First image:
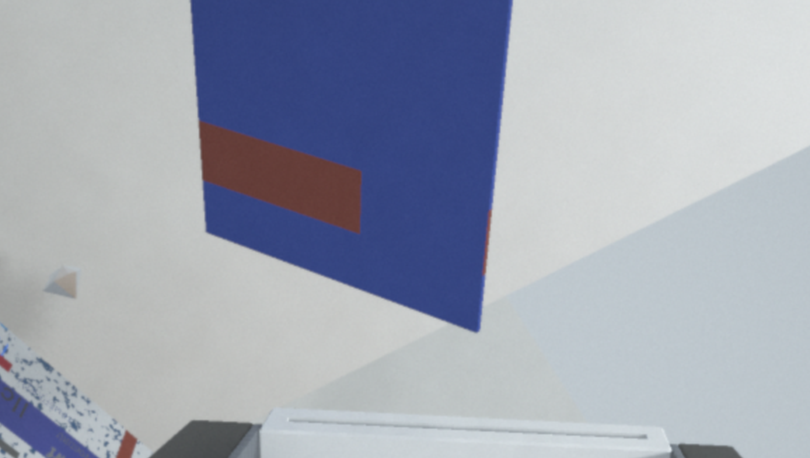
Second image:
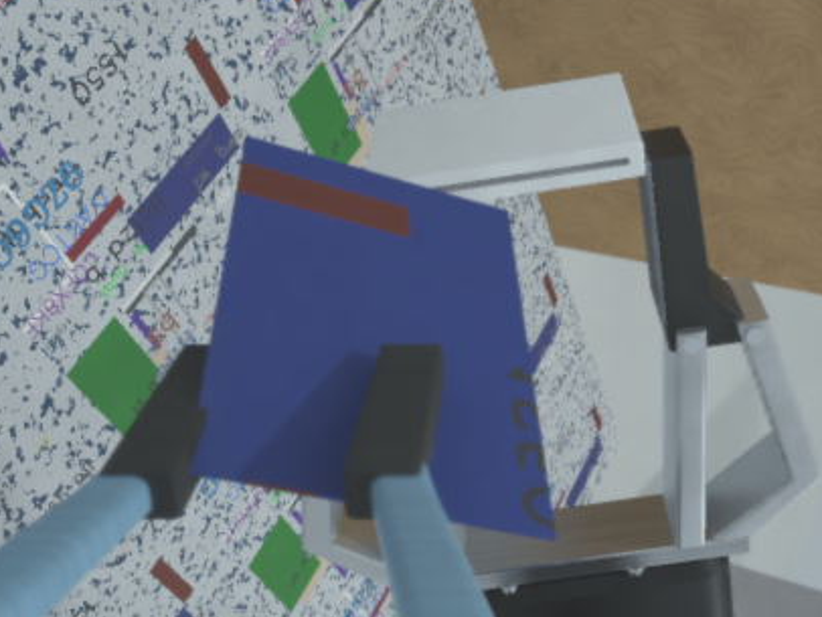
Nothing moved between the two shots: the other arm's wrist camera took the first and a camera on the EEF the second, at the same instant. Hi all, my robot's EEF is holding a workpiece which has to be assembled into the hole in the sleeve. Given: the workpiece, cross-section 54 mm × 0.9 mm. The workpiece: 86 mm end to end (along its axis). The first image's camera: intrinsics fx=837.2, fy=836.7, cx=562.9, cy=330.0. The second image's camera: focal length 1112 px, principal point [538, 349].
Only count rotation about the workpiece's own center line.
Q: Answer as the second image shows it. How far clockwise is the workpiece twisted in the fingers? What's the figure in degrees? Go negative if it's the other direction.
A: 23
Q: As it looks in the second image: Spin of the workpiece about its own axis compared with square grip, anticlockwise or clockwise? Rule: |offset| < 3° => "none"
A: Clockwise
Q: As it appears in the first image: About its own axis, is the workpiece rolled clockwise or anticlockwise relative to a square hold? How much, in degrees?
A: Clockwise, 23°
